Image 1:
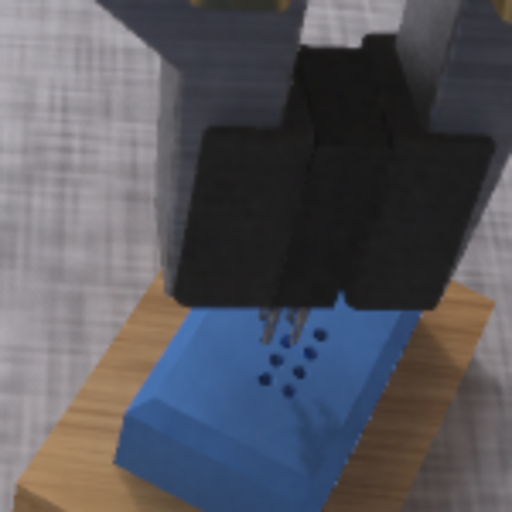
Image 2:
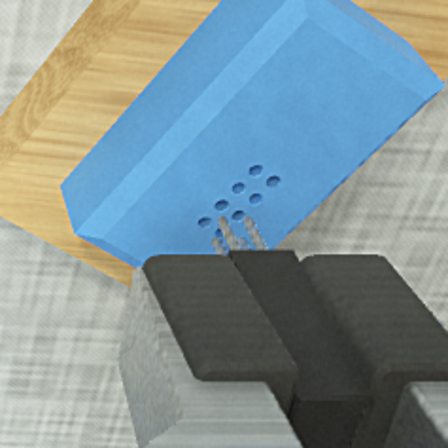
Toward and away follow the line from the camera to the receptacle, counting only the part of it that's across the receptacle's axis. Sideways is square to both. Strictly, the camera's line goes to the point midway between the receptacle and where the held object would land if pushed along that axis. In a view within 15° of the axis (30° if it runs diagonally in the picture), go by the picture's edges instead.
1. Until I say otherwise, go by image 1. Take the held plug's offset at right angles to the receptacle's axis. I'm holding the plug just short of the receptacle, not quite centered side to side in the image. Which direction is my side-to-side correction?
Rightward.
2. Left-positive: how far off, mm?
3 mm
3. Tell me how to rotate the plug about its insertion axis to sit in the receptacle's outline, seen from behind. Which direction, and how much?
Clockwise, 31.4 degrees
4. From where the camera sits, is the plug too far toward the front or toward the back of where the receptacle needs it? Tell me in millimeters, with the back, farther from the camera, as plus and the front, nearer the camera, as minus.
-2 mm
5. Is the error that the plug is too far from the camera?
No
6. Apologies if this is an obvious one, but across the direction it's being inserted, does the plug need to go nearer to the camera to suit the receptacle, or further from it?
further
